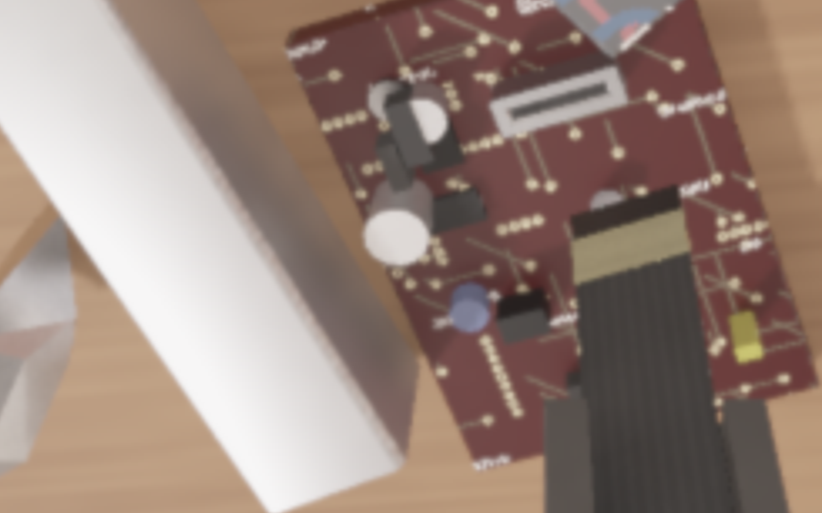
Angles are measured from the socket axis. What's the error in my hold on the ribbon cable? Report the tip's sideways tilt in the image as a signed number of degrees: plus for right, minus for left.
-1.6°

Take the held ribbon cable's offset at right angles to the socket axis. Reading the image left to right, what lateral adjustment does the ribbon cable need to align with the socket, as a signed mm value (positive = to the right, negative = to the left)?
-6.8 mm

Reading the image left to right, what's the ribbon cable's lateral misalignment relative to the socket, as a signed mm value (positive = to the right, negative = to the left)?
+6.8 mm

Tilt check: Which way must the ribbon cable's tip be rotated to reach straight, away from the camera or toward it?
The tip must be rotated 4.7° away from the camera.

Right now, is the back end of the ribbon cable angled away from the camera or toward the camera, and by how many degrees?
Away from the camera, 4.7 degrees

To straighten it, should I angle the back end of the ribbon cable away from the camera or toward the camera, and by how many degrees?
Toward the camera, 4.7 degrees

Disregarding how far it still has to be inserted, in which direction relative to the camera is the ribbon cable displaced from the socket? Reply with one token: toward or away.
toward
